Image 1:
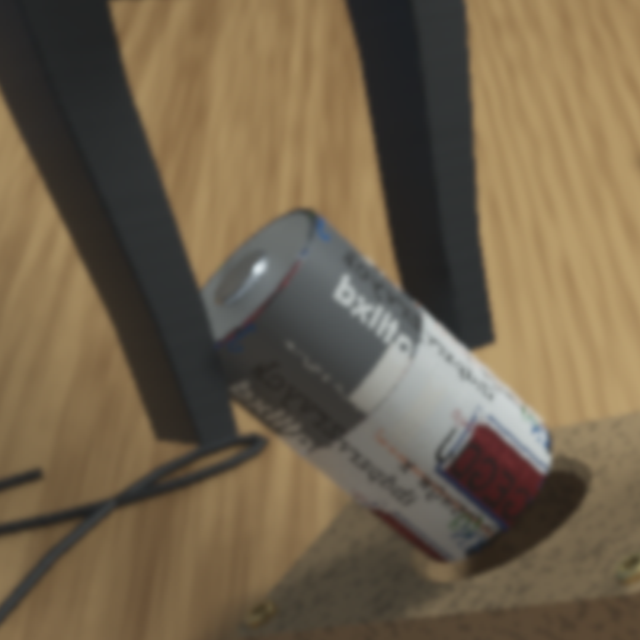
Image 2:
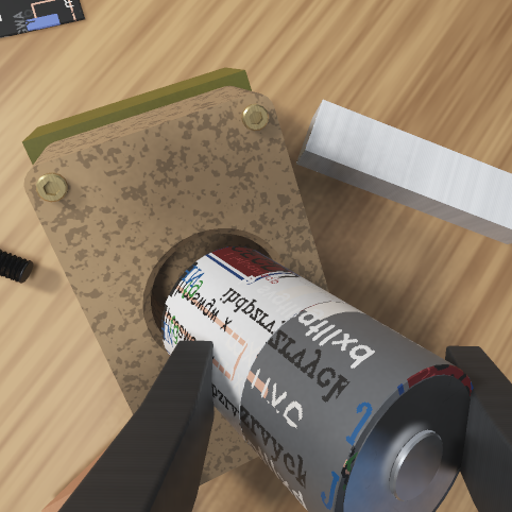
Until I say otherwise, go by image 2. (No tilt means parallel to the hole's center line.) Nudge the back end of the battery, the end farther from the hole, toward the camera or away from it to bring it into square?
Toward the camera
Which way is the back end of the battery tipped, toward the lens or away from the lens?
Away from the lens
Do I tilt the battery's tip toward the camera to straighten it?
No.
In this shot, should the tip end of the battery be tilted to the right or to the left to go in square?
It should be tilted to the right.
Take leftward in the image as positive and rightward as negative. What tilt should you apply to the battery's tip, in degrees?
-17°
